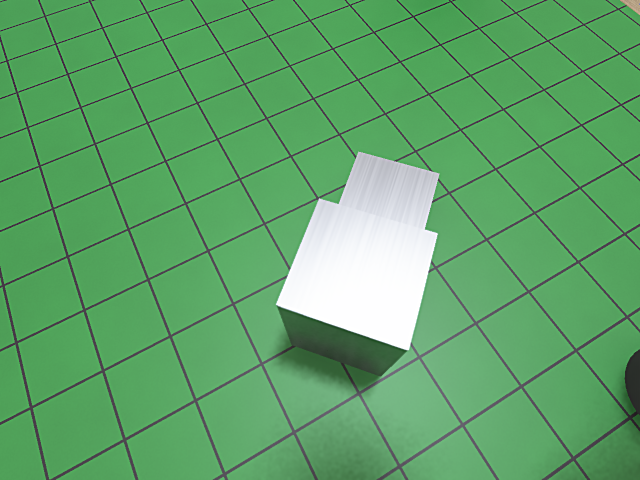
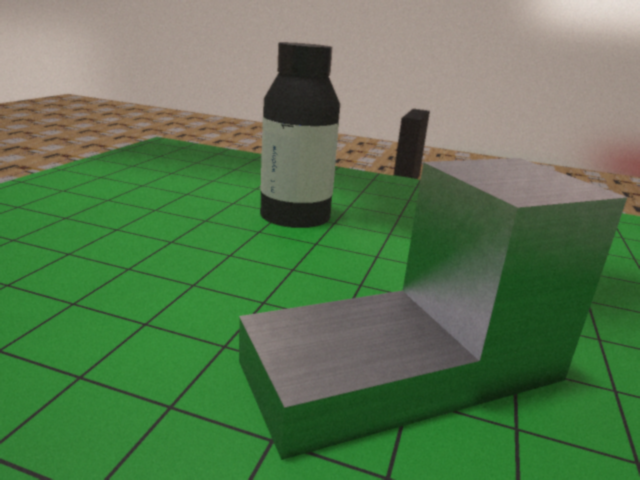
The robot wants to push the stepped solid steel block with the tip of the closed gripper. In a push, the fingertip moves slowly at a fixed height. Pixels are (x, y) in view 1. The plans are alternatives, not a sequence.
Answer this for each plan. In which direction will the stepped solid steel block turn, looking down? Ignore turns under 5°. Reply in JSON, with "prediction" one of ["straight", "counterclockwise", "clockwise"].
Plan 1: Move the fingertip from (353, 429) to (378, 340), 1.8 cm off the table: {"prediction": "counterclockwise"}
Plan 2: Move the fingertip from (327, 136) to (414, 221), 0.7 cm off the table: {"prediction": "clockwise"}
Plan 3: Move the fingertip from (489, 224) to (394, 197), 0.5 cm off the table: {"prediction": "counterclockwise"}
